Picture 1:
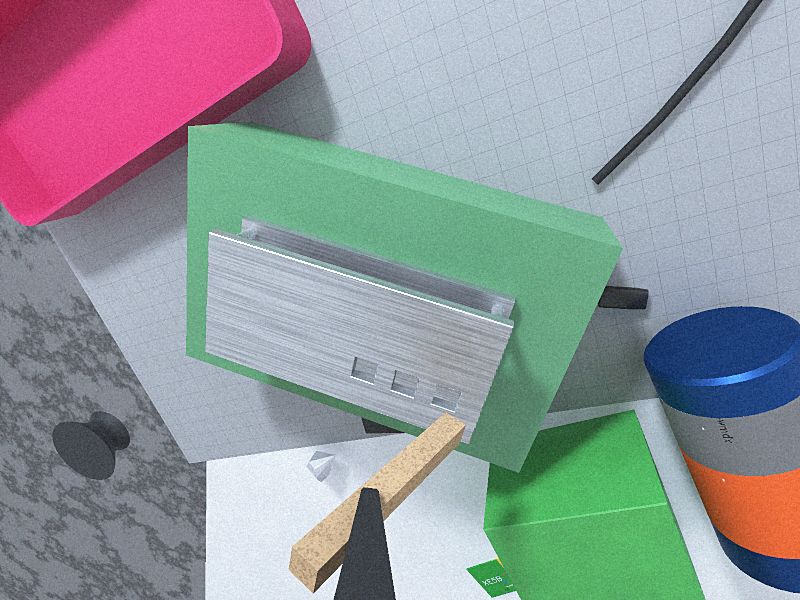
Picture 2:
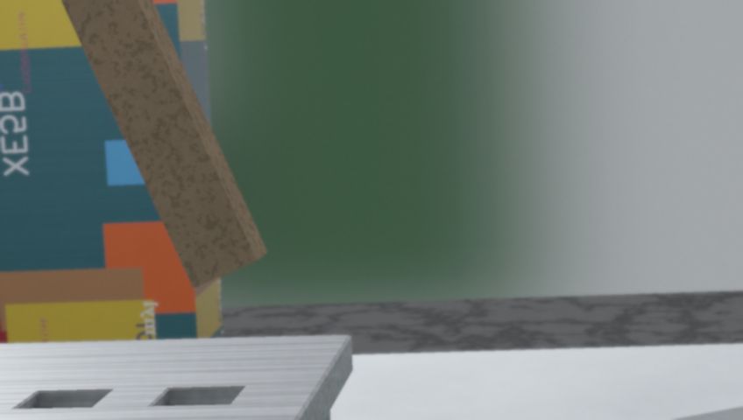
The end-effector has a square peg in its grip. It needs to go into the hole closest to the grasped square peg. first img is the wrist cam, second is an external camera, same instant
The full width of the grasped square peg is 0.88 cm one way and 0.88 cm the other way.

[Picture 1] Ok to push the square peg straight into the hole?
Not yet. Swing the square peg's tail end 22° right and 2° away from the camera, pivoting on its tip. Move the square peg 5.2 mm left. Then guide it straight in.

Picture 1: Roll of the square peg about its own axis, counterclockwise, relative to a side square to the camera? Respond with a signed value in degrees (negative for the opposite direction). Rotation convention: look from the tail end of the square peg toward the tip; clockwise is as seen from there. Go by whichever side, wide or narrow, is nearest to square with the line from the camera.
22
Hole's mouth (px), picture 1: (446, 398)
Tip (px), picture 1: (452, 427)
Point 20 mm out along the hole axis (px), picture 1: (437, 430)
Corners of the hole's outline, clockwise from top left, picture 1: (437, 384), (461, 392), (454, 412), (431, 404)
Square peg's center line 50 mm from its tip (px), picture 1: (367, 508)
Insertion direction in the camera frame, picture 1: [0.24, -0.39, 0.89]
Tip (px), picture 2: (231, 270)
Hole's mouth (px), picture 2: (198, 395)
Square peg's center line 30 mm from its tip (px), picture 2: (132, 54)
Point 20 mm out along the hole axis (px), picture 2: (188, 241)
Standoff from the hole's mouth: 16.1 mm
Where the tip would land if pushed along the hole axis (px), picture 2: (238, 394)
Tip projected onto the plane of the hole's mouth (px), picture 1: (458, 402)

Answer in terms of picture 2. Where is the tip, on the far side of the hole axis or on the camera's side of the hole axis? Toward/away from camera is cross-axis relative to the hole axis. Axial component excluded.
Camera's side

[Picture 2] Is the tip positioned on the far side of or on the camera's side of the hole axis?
Camera's side
